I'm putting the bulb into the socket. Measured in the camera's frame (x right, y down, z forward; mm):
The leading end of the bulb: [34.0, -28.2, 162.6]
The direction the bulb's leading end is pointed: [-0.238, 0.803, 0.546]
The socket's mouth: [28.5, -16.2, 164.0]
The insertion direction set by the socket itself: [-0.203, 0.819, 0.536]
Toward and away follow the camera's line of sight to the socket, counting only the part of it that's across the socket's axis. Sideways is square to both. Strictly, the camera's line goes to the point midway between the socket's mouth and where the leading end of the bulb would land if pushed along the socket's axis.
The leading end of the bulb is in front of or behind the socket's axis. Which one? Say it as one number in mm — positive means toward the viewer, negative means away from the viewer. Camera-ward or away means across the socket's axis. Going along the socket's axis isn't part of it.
-6.1

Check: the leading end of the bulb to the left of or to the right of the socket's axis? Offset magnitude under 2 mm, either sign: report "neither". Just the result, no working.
neither

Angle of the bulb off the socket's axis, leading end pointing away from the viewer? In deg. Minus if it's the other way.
0

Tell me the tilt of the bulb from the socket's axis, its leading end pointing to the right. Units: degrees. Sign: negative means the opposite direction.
-2
